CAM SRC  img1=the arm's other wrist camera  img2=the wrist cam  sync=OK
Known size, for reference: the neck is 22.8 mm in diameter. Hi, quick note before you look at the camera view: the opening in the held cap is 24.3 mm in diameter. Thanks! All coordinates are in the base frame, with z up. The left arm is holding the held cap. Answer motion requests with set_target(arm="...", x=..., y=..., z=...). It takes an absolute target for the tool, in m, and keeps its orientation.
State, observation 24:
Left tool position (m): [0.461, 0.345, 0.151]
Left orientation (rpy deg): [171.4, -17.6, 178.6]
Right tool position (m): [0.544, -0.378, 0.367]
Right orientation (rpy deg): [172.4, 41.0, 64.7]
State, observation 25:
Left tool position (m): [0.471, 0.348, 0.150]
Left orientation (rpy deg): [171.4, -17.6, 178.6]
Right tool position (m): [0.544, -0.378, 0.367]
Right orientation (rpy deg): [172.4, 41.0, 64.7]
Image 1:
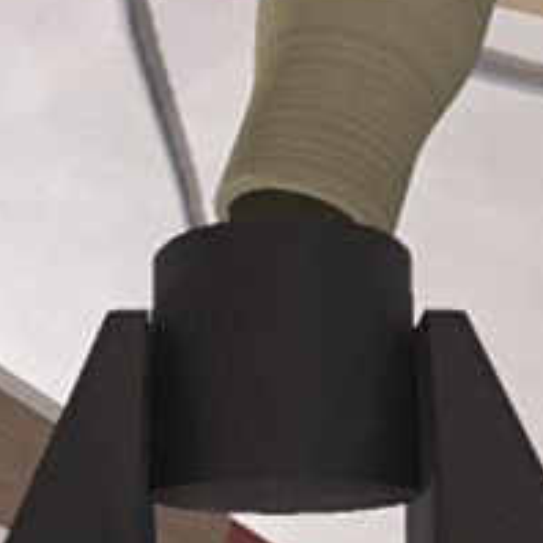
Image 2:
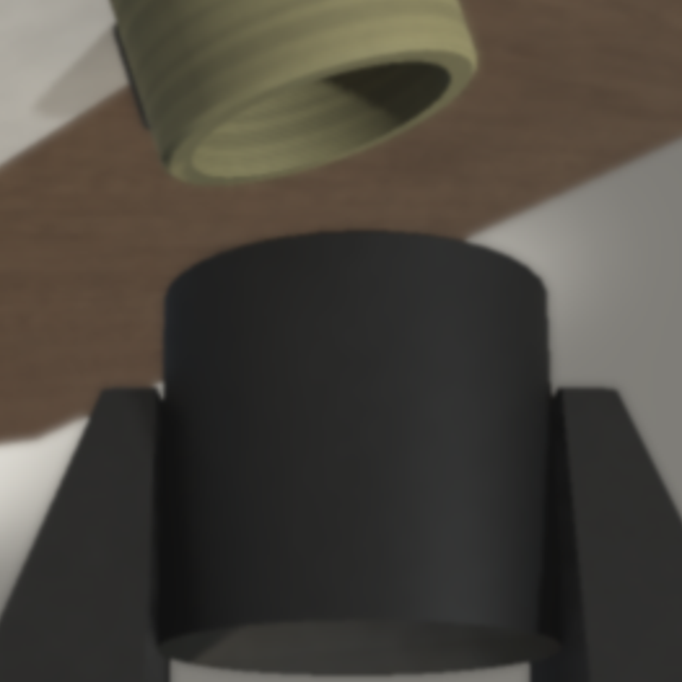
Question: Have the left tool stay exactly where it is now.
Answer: set_target(arm="left", x=0.471, y=0.348, z=0.150)

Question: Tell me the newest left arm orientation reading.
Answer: [171.4, -17.6, 178.6]

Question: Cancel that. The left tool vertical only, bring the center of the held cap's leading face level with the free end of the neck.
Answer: set_target(arm="left", x=0.471, y=0.348, z=0.139)
